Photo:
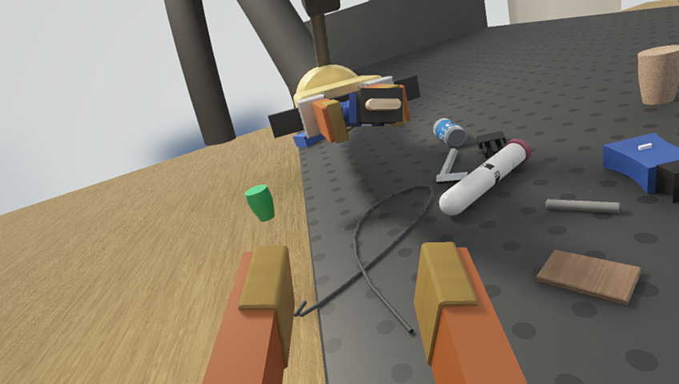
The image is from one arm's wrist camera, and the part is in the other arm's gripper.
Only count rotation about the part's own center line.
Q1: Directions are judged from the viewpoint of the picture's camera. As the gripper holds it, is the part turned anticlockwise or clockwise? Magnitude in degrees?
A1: 14.6° clockwise
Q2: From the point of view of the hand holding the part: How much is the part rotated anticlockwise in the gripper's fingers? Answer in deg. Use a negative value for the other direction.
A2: 14.6
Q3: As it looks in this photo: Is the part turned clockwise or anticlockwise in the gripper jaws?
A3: Clockwise
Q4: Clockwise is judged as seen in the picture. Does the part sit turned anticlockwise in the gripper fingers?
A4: No
